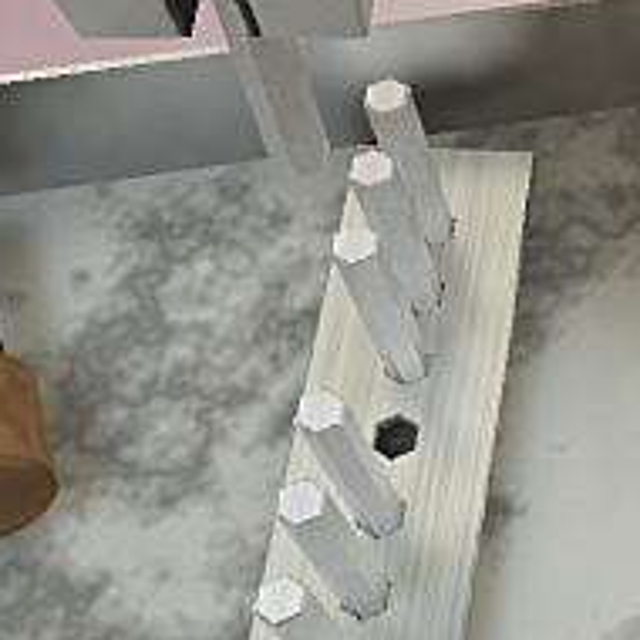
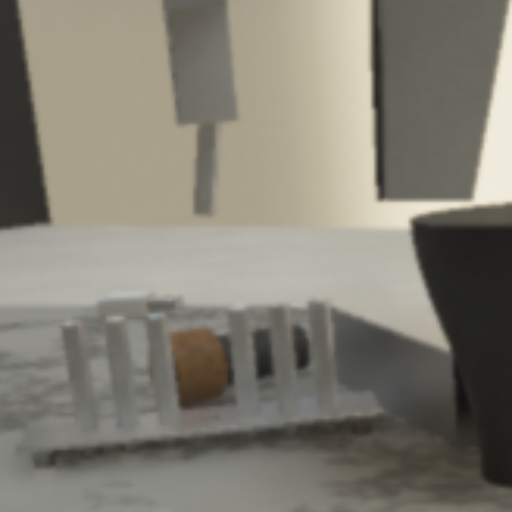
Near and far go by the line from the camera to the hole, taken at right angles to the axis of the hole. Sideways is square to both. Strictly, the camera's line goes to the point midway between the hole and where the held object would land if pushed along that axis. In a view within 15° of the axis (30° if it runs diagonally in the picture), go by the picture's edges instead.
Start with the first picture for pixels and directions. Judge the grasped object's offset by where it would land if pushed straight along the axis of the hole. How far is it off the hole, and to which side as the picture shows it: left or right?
3.8 mm to the right
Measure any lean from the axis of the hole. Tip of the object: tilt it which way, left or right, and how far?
4.7° to the right
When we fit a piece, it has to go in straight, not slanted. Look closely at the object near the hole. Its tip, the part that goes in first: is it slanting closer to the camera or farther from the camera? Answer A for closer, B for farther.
A
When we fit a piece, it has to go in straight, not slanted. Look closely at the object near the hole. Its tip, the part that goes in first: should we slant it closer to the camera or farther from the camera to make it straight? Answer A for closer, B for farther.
B
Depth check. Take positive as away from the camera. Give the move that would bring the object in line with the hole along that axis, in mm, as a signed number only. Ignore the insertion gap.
-2.9
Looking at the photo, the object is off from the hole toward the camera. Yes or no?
No
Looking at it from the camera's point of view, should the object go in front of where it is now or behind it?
front
